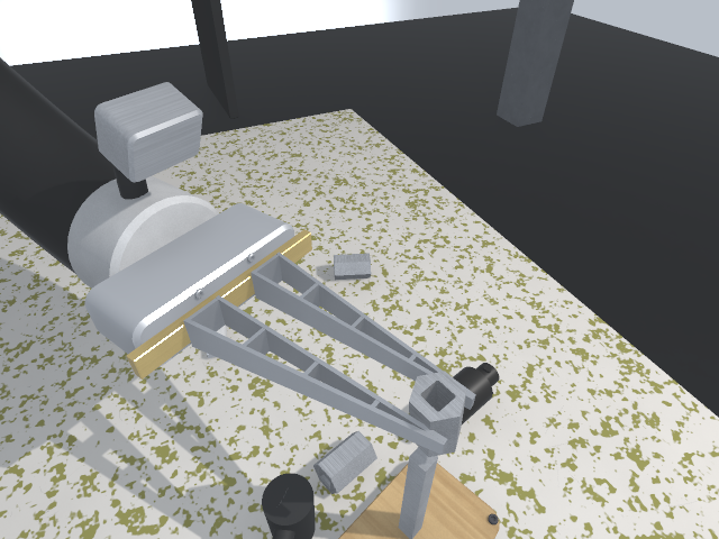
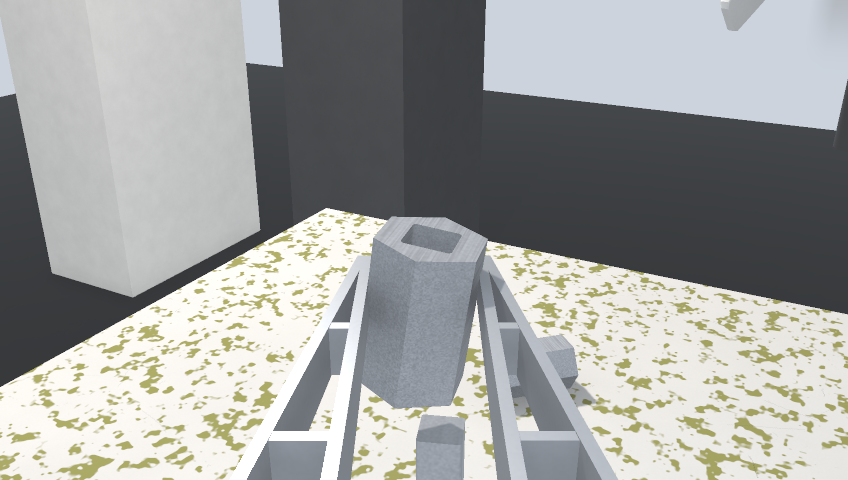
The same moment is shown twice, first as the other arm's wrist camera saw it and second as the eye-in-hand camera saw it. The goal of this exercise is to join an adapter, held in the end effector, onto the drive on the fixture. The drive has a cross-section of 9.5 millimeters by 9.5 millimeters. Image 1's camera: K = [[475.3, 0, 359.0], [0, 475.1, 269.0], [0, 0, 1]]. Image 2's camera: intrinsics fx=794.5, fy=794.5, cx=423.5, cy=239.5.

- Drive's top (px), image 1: [423, 457]
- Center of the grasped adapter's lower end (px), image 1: [435, 432]
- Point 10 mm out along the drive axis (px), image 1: [426, 445]
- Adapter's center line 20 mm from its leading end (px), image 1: [436, 410]
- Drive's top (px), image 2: [441, 429]
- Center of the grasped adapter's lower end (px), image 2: [410, 378]
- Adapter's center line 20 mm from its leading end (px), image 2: [423, 293]
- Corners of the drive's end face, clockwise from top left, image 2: [421, 414], [465, 417], [461, 445], [415, 441]
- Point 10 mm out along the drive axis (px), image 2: [441, 389]
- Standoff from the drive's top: 12.0 mm
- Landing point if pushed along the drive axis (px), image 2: [410, 427]
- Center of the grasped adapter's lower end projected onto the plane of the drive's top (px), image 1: [432, 447]
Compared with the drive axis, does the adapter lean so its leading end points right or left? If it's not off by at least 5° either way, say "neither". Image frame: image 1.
neither
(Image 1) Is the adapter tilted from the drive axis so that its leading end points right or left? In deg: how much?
4° right
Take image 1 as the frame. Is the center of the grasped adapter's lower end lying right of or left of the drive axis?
Right
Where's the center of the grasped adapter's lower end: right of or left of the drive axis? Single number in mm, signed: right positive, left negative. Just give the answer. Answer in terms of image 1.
2.8
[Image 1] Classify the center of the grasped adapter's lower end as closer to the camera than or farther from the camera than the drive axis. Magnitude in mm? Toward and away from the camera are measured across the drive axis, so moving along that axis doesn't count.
5.8 mm farther
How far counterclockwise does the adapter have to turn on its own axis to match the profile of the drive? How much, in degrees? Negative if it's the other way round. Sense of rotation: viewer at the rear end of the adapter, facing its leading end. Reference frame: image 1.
7
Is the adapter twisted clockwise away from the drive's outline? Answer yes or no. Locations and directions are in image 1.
Yes
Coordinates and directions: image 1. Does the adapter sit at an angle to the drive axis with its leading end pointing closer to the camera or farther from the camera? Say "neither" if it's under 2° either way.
Farther
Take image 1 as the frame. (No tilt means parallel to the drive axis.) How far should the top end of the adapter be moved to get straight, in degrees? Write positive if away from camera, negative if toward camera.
+7°
